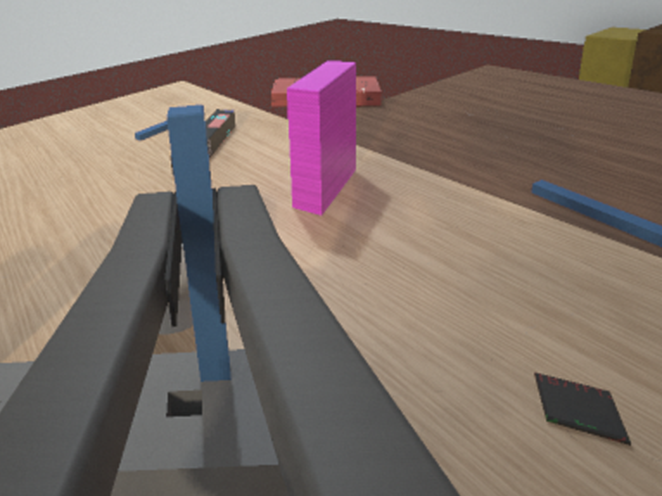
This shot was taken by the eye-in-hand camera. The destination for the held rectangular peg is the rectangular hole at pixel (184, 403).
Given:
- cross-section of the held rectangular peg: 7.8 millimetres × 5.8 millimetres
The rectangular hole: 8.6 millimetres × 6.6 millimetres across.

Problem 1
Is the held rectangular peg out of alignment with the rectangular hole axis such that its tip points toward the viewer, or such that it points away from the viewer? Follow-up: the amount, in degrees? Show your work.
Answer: Tip at (215, 371)
50 mm back along its center line: (196, 204)
If it were straight, that would be at (196, 204)
The difference has a component of 0.0 px toward the viewer
At about 2.35 px/mm, that's 0.0 / 2.35 = 0.0 mm
Its top leans asin(0.0 / 50) = 0° that way
So: 0 deg
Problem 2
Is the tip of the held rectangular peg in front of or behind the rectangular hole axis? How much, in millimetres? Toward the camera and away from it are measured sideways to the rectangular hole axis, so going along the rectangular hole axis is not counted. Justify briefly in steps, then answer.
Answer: Tip at (215, 371), rectangular hole at (184, 403)
Gap along the axis ≈ 0.2 mm
Pushed straight in, it lands at (215, 372)
Its miss has a component of 25.0 px away from the viewer
Scale that way ≈ 3.64 px/mm
Offset = 25.0 / 3.64 = 6.9 mm
So: Behind, 6.9 mm
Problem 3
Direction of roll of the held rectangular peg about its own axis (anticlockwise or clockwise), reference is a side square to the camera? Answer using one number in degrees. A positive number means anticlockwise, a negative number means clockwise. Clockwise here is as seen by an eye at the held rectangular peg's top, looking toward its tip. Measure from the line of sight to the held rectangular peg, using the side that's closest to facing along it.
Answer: -4
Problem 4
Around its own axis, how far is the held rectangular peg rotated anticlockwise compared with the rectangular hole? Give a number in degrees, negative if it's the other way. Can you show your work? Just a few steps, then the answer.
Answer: Across its tip, its midline runs from (200, 372) to (230, 370)
Matched to the rectangular hole, that would run from (200, 372) to (230, 371)
So it's rolled about 0°
So: 0
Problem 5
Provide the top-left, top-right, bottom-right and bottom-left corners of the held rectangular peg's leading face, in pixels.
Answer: (200, 363), (229, 361), (231, 381), (200, 382)
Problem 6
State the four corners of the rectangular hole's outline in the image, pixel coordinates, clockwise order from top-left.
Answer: (168, 391), (202, 389), (201, 415), (165, 417)
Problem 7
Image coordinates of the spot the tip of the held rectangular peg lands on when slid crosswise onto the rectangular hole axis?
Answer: (184, 402)
